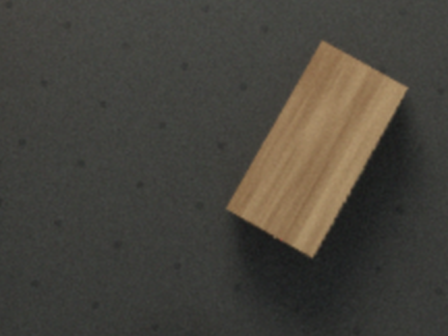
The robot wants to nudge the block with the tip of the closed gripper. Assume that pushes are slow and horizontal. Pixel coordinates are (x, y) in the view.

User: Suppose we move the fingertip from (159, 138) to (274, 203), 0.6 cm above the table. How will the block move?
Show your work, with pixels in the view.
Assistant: In the view, it goes mostly right.
The center of mass is at (317, 150).
The push's line passes below the center of mass.
Pushing right, below the center of mass, turns it counterclockwise.
Answer: It slides, and turns counterclockwise by about 25° (seen from above).
